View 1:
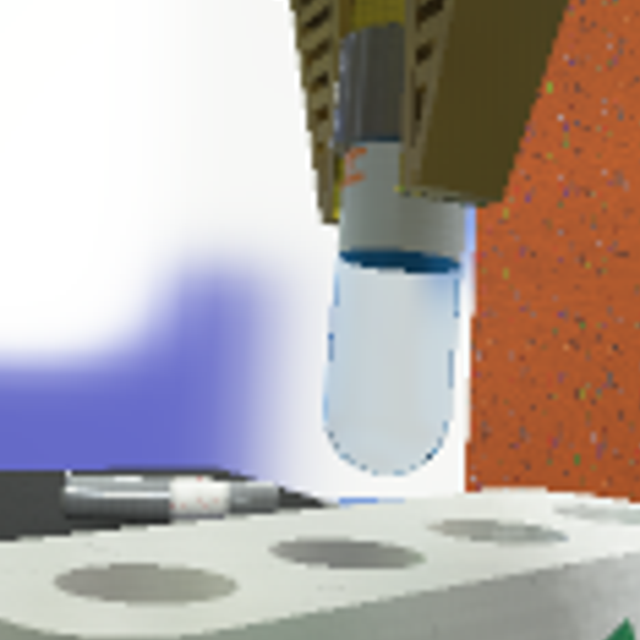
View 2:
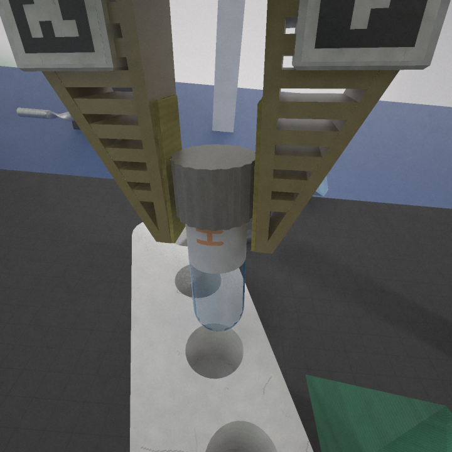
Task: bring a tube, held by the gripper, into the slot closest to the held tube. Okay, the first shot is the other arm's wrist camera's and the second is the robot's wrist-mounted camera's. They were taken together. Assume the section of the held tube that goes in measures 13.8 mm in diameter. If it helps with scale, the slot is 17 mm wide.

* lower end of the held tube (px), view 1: (380, 475)
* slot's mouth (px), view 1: (346, 553)
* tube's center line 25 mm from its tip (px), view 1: (400, 247)
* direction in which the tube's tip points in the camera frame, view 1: [-0.10, 0.98, -0.16]
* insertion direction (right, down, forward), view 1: [-0.05, 1.00, -0.03]
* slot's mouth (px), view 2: (214, 348)
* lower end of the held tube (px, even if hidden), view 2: (219, 321)
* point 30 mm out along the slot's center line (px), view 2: (221, 277)
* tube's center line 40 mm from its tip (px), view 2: (215, 191)
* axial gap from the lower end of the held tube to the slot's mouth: 8.3 mm
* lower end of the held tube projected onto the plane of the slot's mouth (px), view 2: (217, 338)
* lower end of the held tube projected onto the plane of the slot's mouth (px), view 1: (377, 553)
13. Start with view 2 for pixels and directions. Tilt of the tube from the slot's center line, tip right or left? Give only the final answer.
right
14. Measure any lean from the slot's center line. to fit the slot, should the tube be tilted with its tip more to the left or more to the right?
left
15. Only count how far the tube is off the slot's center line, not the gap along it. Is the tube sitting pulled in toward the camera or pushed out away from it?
Pushed out away from the camera, 3.4 mm.
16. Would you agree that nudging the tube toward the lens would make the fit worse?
No
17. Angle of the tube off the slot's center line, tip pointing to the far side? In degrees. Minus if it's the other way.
-6
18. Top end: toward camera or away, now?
away
